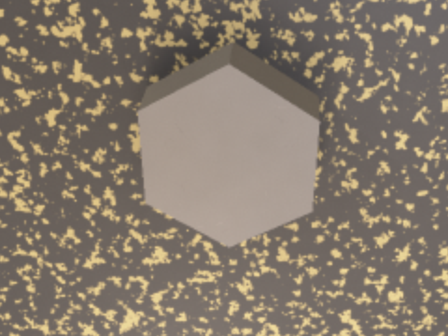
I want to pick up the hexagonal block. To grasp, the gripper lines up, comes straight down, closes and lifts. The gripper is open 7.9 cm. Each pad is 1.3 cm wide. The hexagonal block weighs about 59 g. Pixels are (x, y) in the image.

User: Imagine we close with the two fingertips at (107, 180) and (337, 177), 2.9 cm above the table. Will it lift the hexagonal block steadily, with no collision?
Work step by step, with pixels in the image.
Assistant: Way in: clear.
Between the pads: nothing. They close 0.8 cm short of it.
Answer: No
